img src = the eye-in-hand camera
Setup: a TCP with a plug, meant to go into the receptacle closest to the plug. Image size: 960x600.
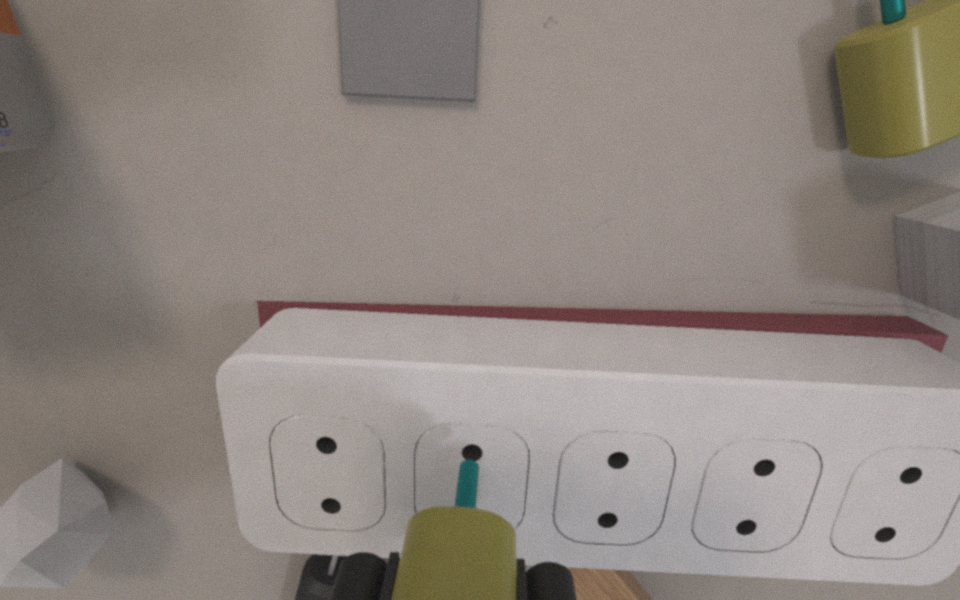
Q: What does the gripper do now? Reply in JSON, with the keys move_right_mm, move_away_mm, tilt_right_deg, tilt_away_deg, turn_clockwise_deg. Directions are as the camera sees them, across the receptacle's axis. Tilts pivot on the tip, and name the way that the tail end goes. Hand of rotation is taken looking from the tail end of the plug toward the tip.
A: {"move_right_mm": 0.4, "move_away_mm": 5.8, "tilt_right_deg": 2, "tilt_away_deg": -12, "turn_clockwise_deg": 0}
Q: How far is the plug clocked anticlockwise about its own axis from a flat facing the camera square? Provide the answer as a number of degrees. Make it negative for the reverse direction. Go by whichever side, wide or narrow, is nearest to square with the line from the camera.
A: 2
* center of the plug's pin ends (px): [468, 492]
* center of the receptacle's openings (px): [470, 483]
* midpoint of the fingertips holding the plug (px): [456, 591]
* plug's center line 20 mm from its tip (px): [459, 578]
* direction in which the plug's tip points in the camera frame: [0.07, -0.53, 0.84]
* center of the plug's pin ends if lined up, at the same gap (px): [469, 511]
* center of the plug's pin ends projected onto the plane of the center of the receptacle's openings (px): [470, 465]
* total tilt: 12°
